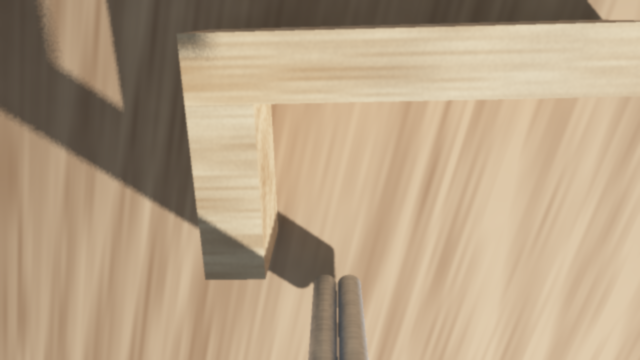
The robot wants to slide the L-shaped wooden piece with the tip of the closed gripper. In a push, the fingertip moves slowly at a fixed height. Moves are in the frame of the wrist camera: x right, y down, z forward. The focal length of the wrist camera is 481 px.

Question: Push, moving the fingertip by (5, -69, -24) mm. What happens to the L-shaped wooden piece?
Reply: It slides along with almost no turn.

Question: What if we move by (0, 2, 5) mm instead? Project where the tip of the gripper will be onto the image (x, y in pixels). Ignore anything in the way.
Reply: (336, 300)
